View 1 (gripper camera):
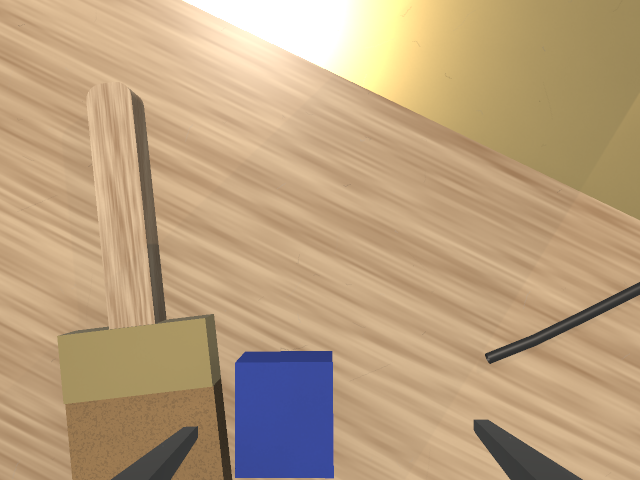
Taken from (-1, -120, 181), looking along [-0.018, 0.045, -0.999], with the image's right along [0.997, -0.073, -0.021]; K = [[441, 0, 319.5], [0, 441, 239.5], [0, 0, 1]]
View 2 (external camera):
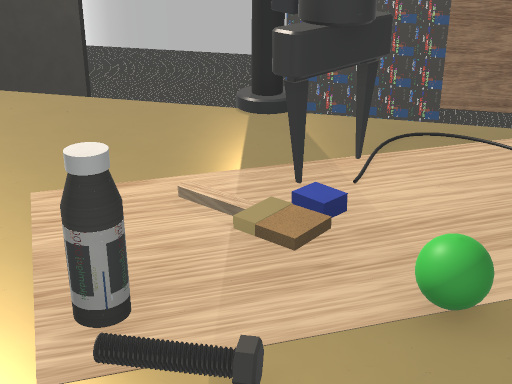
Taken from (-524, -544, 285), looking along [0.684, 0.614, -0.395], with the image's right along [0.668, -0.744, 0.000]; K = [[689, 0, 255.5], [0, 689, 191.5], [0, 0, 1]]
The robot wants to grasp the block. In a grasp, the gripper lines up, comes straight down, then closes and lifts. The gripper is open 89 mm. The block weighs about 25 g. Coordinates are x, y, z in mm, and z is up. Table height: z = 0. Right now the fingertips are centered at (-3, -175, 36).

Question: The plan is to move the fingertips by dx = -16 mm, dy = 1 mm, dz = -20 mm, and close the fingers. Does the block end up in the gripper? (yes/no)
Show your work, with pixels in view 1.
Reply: Open fingertips: (170, 411) and (411, 405)
Their height above the table: 17 mm
Way in: clear.
The fingers overlap it by 3 mm from their tips.
Width at the pads: 35 mm
Once gripped, the pads press on it head-on.
Weight: about 25 g
Center of mass: (286, 410), 3 mm horizontally from the middle of where it's gripped
The pads can hold that.
Answer: yes
